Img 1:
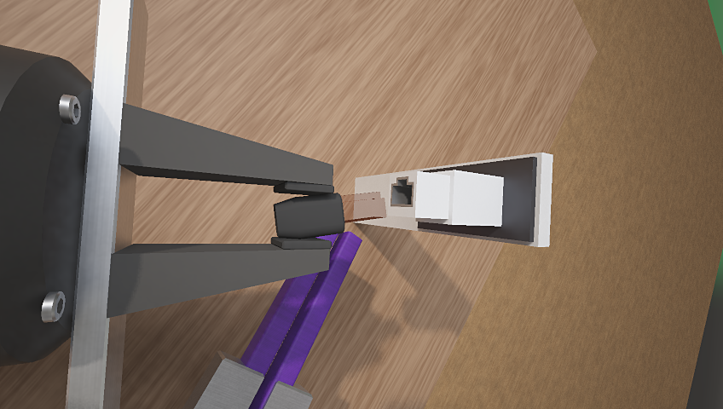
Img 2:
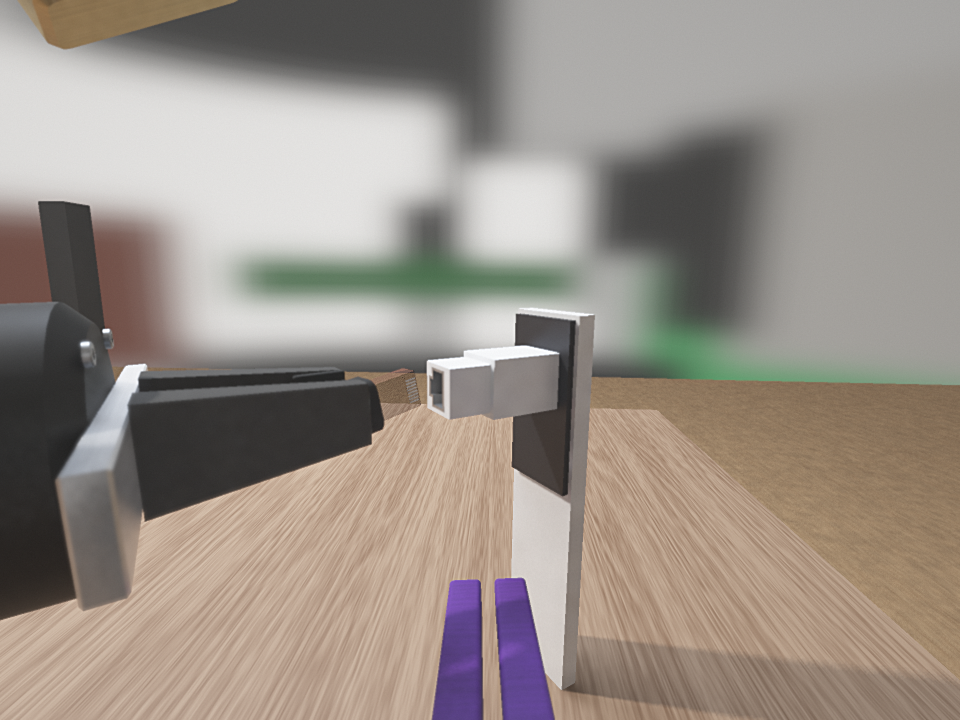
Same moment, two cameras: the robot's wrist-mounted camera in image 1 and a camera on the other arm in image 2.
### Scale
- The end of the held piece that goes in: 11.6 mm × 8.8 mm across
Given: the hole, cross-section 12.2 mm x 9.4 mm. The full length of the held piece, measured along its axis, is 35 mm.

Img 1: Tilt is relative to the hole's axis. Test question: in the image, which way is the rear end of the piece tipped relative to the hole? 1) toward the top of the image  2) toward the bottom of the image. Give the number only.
2
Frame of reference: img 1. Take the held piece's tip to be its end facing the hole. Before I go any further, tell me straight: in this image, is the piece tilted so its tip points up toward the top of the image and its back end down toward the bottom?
Yes
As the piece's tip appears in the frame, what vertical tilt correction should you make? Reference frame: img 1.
Tip tilted down
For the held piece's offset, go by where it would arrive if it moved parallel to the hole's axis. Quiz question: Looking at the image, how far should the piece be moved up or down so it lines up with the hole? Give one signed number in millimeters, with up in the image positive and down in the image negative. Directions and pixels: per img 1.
+5.2 mm
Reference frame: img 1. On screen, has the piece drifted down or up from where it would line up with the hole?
Down
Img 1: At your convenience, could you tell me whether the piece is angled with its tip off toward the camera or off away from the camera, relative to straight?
Toward
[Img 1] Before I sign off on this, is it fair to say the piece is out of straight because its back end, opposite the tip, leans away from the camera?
Yes
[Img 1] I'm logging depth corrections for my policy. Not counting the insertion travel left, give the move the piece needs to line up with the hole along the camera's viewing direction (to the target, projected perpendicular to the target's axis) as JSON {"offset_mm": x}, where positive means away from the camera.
{"offset_mm": 3.6}
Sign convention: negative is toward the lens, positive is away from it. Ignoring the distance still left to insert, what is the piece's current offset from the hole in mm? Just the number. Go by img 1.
-3.6
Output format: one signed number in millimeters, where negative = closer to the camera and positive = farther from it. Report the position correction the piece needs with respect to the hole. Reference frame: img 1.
3.6
